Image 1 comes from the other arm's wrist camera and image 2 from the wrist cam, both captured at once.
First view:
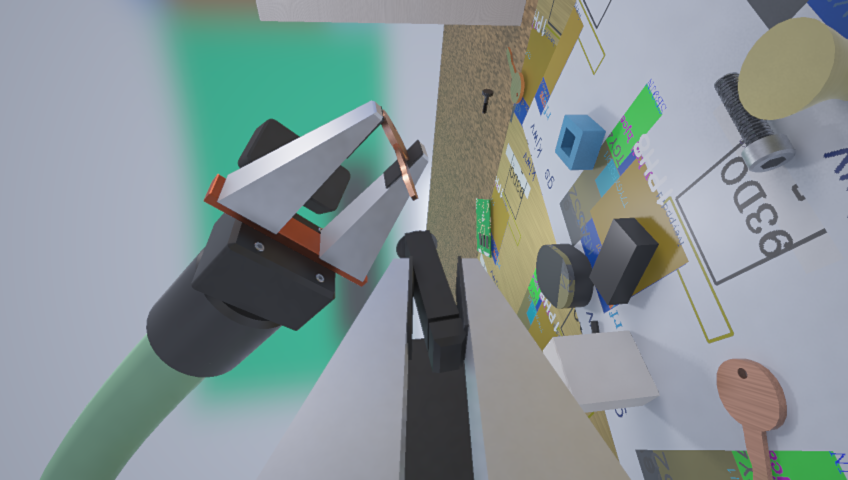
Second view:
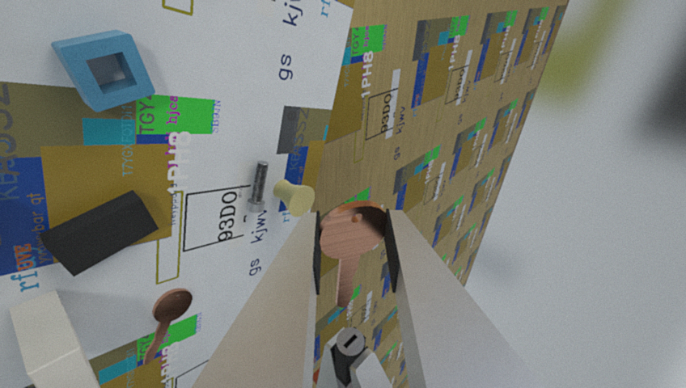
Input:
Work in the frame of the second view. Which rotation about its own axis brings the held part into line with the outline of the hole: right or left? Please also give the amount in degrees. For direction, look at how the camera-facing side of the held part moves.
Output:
Right, 26°
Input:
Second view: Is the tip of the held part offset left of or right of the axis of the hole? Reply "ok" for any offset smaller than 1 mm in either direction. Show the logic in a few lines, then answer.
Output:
Tip at [344, 305], hole at [350, 341]
Gap along the axis ≈ 28.3 mm
Pushed straight in, it lands at [343, 334]
Its miss has a component of 6.7 px left
Scale that way ≈ 2.04 px/mm
Offset = 6.7 / 2.04 = 3.3 mm
Answer: Left
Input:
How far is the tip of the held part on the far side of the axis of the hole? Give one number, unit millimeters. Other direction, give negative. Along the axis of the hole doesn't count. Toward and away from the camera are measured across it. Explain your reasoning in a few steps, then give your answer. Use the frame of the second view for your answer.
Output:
The second view: tip at [344, 305], hole at [350, 341]
The first view: tip at [414, 197], hole at [416, 247]
Let g be the gap along the axis, d the offset away from the second view's camera, and s the offset to the right in the second view
s ≈ -3.3 mm
In the second view it looks 14.0 mm out along the axis: 0.4 g + 0.91 d + 0.02 s = 14.0
In the first view it looks 18.1 mm out along the axis: 0.67 g + 0.42 d + 0.62 s = 18.1
Solving: g = 28.1 mm, d = 3.1 mm
Answer: 3.1
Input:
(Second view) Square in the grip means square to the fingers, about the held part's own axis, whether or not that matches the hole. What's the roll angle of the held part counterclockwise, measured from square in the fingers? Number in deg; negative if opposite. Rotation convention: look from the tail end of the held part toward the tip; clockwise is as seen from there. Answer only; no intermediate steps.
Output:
18
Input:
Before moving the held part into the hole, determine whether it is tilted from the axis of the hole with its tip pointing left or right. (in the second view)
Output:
Left
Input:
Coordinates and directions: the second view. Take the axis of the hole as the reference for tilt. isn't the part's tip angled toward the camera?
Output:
yes
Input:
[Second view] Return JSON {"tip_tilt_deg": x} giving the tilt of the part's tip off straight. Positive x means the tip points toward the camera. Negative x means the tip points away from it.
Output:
{"tip_tilt_deg": 3}
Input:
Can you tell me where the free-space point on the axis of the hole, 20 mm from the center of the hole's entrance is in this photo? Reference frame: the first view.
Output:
[406, 211]
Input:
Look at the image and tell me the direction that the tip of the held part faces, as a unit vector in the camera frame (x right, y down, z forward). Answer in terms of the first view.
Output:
[0.22, 0.68, -0.70]
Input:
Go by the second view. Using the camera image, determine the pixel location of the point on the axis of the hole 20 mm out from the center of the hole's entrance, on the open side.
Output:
[351, 321]
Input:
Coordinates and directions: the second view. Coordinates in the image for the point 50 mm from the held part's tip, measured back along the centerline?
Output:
[354, 222]
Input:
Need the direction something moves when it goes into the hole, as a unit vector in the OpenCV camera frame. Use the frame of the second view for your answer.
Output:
[0.00, 0.75, 0.67]
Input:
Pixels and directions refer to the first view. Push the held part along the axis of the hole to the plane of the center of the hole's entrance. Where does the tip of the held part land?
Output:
[430, 245]
